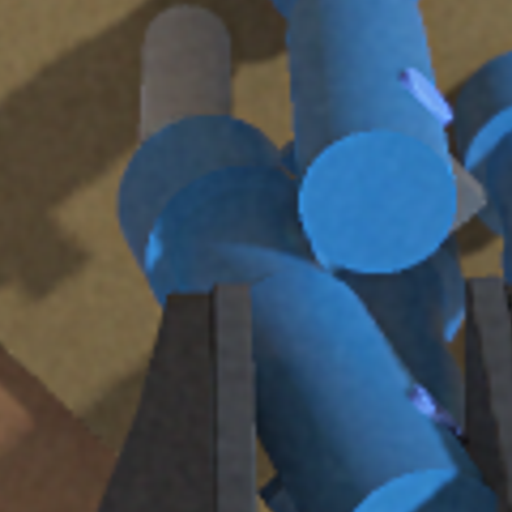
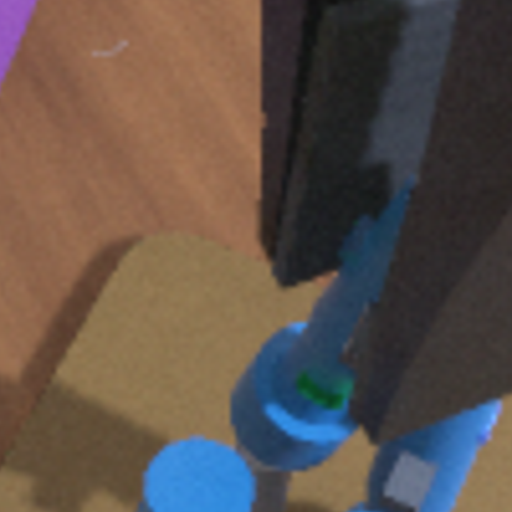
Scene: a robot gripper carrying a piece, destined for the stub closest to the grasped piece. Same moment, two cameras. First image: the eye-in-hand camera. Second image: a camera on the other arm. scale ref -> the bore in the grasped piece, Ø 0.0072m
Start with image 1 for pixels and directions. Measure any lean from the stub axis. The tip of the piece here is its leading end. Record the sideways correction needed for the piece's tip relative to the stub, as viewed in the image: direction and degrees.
Right, 13°
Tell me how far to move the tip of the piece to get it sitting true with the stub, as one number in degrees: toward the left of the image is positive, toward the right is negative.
-13°
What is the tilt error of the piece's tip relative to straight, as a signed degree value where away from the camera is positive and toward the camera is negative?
+4°
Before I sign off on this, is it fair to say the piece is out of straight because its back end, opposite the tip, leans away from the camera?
No
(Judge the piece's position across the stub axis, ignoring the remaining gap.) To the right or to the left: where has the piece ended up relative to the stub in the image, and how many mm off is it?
To the right, 1.3 mm
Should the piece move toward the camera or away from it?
away
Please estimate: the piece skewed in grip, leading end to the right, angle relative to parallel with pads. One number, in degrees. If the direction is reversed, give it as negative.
-13
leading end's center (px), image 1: (203, 197)
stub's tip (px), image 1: (185, 157)
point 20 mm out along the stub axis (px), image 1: (183, 278)
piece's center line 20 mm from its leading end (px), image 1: (271, 307)
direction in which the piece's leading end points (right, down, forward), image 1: [-0.20, -0.31, 0.93]
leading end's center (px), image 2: (287, 414)
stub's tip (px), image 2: (267, 443)
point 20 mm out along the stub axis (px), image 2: (289, 349)
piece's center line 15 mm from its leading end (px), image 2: (327, 367)
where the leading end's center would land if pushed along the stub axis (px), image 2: (277, 451)
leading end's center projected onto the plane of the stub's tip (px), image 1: (203, 149)
